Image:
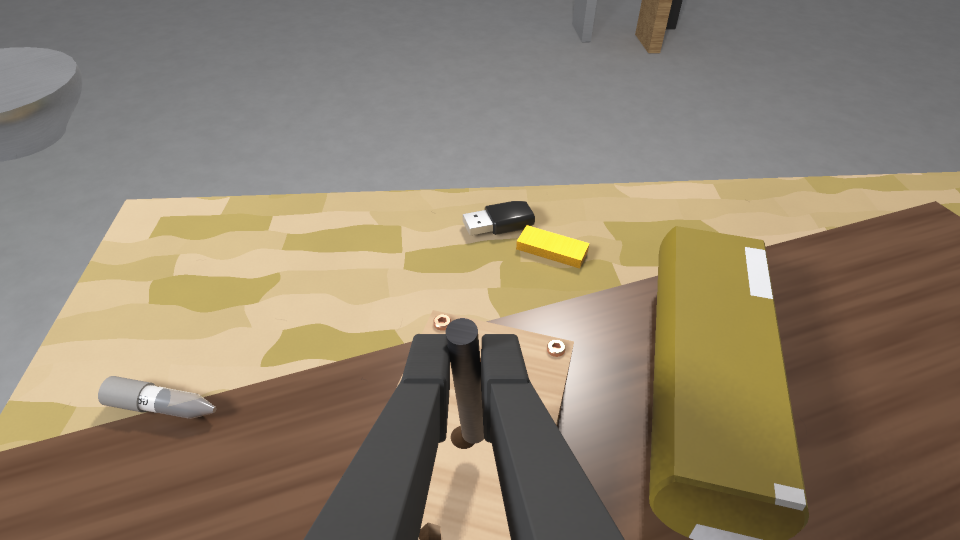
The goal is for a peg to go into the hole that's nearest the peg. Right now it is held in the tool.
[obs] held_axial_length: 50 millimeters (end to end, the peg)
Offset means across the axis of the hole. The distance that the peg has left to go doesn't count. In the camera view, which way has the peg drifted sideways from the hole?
To the right
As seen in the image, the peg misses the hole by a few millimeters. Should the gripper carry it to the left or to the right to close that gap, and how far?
To the left, 3 mm
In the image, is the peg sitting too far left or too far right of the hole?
Right
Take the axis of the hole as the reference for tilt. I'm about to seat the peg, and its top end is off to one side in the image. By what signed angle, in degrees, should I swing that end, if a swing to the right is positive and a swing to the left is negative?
4°
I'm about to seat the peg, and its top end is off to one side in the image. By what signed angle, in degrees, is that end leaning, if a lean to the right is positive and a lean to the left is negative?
-4°
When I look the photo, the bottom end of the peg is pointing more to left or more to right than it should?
right
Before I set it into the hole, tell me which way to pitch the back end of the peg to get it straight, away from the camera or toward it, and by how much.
Away from the camera by 7°
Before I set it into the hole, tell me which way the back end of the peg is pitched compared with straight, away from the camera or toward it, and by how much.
Toward the camera by 7°
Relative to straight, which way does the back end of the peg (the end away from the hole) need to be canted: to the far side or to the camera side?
Far side
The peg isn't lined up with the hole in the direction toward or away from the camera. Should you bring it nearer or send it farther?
Farther
